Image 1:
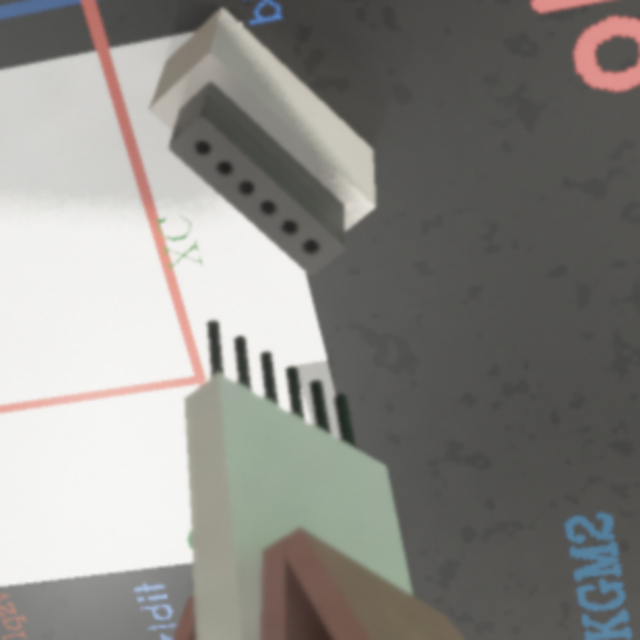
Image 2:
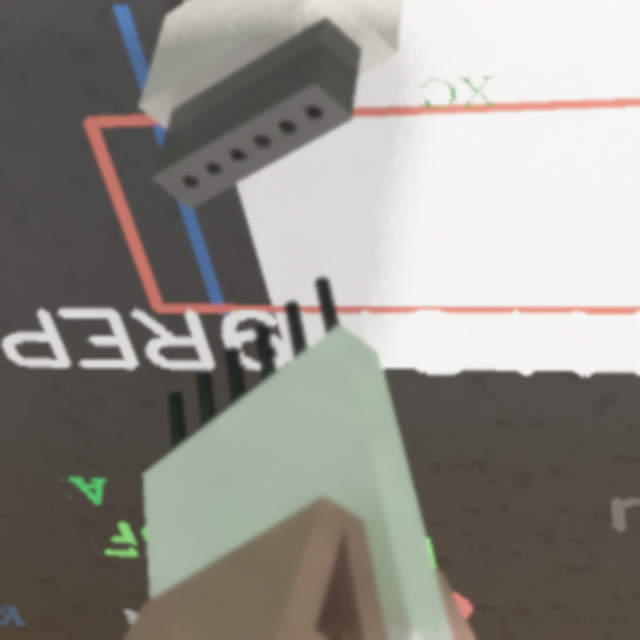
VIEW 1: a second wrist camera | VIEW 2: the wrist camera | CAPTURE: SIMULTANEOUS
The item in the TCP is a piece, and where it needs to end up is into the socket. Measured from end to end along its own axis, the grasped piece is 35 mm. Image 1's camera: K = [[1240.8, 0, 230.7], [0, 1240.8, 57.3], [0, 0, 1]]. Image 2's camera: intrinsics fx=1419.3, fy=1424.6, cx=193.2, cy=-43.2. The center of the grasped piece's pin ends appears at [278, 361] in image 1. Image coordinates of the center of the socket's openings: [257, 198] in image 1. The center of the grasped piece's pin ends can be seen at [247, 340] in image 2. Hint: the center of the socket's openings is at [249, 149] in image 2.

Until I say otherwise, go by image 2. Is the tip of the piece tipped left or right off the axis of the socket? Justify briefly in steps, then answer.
Tip at [247, 340]
10 mm back along its center line: [260, 432]
If it were straight, that would be at [228, 443]
The difference has a component of 29.9 px right
At about 12.57 px/mm, that's 29.9 / 12.57 = 2.4 mm
Its rear end leans asin(2.4 / 10) = 14° that way, so its tip points left
Answer: Left
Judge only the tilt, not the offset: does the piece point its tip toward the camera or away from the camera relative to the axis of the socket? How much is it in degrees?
Away, 11°
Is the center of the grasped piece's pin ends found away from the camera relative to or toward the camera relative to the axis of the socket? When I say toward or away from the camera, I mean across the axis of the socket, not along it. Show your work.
Image 2: tip at [247, 340], socket at [249, 149]
Image 1: tip at [278, 361], socket at [257, 198]
Let g be the gap along the axis, d the offset away from image 2's camera, and s the offset to the right in image 2
s ≈ 3.3 mm
In image 2 it looks 15.9 mm out along the axis: 0.73 g + 0.68 d - 0.01 s = 15.9
In image 1 it looks 4.1 mm across the axis (right is positive): -1.0 d + 0.01 s = 4.1
Solving: g = 25.6 mm, d = -4.1 mm
Answer: Toward
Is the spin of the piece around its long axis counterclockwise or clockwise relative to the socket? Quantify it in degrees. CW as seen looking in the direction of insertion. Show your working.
Across its tip, its midline runs from [171, 399] to [326, 278]
Matched to the socket, that would run from [171, 399] to [326, 278]
So it's rolled about 0°
Answer: 0°
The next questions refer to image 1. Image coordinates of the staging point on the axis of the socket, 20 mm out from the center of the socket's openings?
[244, 295]
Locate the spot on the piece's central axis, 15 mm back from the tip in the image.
[297, 499]
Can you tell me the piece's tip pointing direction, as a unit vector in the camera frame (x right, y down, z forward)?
[-0.08, -0.60, 0.79]
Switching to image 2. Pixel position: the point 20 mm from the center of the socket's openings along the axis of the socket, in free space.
[215, 308]
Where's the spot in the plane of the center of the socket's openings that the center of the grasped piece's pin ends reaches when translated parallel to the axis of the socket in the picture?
[286, 128]
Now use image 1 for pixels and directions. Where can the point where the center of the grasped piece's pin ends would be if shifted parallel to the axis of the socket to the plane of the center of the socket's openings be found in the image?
[289, 227]
